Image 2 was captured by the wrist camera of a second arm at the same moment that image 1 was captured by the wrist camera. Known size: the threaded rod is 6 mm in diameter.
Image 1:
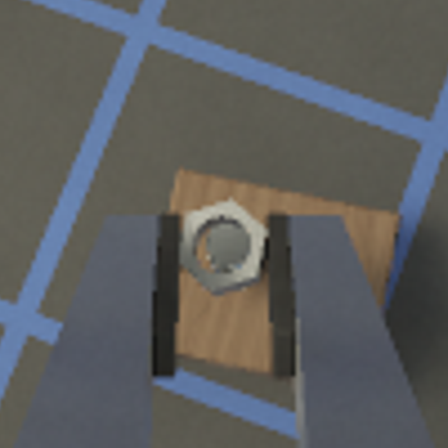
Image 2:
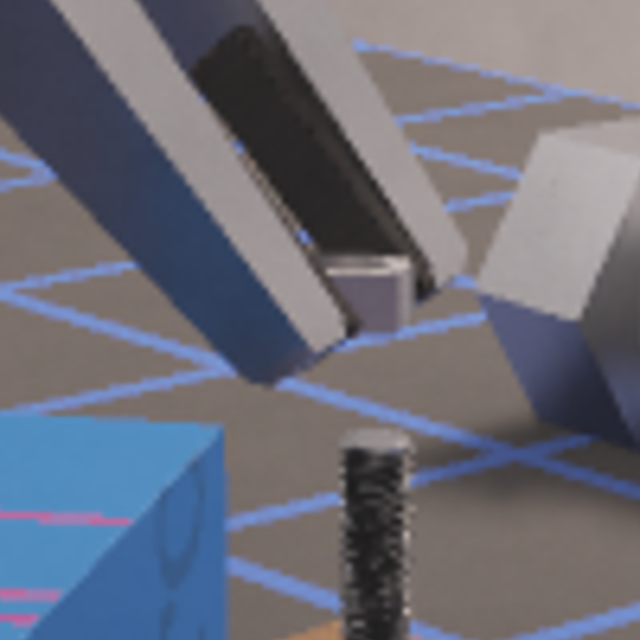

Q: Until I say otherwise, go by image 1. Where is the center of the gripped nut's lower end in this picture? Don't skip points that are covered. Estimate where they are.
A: (226, 252)

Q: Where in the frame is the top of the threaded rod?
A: (229, 243)

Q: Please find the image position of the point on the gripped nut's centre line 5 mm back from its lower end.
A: (221, 245)

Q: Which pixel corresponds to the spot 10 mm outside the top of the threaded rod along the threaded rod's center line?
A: (225, 228)

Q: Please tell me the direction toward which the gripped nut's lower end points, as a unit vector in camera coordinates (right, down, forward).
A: [0.11, 0.30, 0.95]

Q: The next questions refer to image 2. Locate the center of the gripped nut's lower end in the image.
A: (344, 326)

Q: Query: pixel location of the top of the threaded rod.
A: (375, 438)

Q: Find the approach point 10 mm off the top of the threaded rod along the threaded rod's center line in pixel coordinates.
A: (374, 317)

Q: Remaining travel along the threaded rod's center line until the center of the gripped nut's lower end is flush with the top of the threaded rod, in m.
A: 0.0089 m

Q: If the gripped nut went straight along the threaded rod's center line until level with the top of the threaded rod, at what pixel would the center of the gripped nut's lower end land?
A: (345, 434)

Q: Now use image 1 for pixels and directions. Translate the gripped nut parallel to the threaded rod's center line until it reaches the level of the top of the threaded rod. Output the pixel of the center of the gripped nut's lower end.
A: (229, 264)

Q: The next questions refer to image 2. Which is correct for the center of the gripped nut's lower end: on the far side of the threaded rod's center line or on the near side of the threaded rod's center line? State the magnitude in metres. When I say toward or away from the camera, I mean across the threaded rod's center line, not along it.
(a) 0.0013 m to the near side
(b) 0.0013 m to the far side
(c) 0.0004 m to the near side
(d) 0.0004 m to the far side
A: b

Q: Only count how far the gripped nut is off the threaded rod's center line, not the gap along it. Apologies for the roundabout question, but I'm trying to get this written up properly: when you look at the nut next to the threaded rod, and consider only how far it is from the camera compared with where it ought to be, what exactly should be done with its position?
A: Move it closer to the camera

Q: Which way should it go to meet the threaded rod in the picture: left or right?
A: Right

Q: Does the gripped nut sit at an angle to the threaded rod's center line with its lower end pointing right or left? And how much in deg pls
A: 1.7 degrees left

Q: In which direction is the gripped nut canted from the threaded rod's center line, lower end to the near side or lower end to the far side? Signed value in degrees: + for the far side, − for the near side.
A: -2.9

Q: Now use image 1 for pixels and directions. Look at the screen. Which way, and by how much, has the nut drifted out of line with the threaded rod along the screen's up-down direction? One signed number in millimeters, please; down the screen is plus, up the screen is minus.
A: +2.7 mm
